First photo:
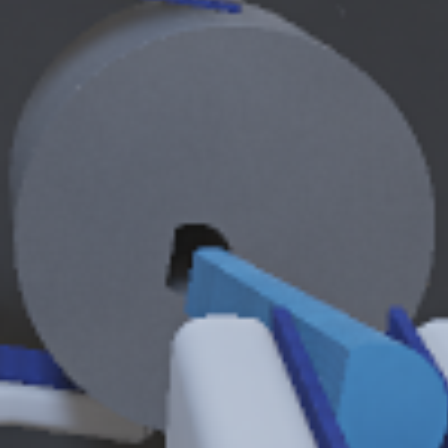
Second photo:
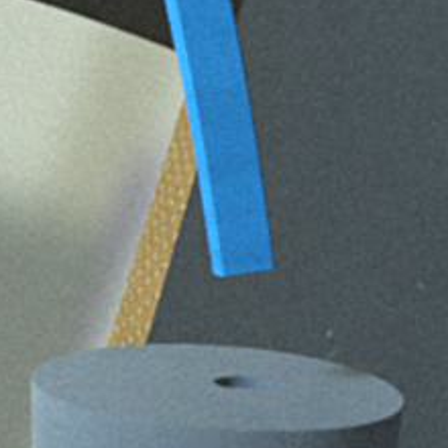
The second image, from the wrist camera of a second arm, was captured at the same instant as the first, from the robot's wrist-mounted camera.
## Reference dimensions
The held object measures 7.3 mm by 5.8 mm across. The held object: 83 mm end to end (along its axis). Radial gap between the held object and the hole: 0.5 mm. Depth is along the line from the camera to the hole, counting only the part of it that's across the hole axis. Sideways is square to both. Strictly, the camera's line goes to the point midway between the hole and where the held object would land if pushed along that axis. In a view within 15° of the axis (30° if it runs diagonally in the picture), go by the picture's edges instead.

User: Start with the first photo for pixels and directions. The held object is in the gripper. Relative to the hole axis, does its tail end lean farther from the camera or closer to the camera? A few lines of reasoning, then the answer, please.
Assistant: If it were straight, the held object would be seen about 18° from end-on
It's seen about 7° from end-on
Its tail end leans 18 - 7 = 11° closer to the camera, so its leading end points farther from the camera
So: closer

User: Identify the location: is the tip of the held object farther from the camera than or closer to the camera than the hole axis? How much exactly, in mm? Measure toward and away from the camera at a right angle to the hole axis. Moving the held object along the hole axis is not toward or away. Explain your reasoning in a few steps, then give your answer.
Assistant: The first photo: leading end at (209, 284), hole at (193, 259)
The second photo: leading end at (244, 269), hole at (246, 383)
Let g be the gap along the axis, d the offset away from the first photo's camera, and s the offset to the right in the first photo
s ≈ 0.4 mm
In the first photo it looks 2.9 mm out along the axis: 0.29 g + 0.96 d = 2.9
In the second photo it looks 13.5 mm out along the axis: 0.98 g + 0.17 d + 0.14 s = 13.5
Solving: g = 13.9 mm, d = -1.2 mm
So: 1.2 mm closer
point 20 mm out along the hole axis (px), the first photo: (219, 313)
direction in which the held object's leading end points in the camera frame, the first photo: [0.00, -0.08, 1.00]
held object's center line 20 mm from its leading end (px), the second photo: (218, 101)
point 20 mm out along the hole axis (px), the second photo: (255, 219)
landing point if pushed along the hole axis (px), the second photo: (238, 384)
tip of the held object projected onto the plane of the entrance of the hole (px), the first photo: (192, 248)
